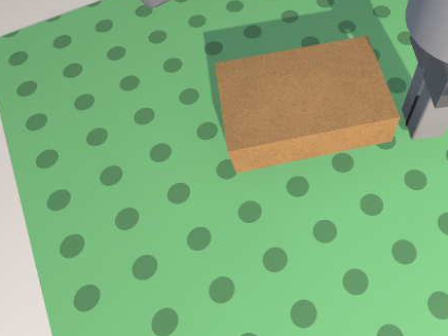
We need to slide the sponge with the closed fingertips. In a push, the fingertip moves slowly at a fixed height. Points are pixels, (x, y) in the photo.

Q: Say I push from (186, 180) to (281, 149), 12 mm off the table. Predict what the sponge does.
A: It slides, and turns counterclockwise by about 15° (seen from above).
